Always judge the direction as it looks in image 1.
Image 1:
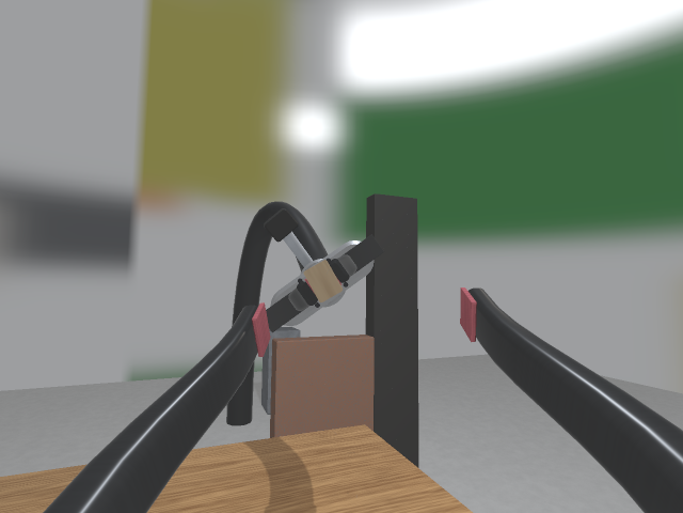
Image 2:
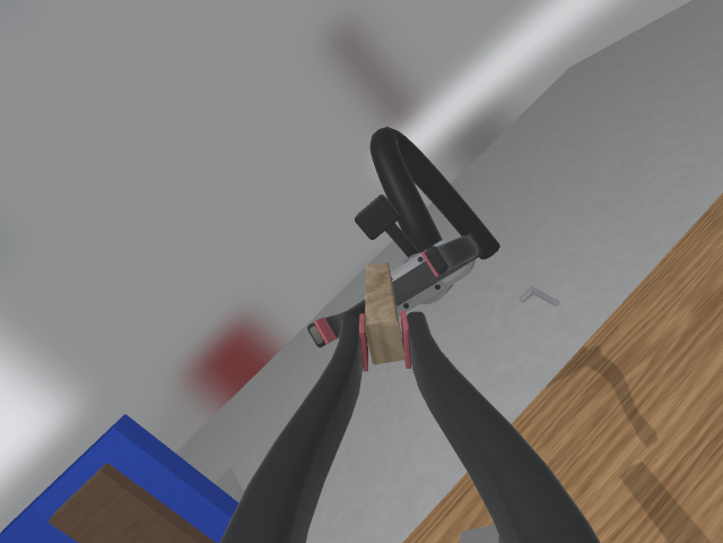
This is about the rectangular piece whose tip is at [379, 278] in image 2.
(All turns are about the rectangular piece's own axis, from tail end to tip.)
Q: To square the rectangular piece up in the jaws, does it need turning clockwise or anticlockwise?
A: anticlockwise
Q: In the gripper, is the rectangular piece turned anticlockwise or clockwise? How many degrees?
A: 6 deg clockwise
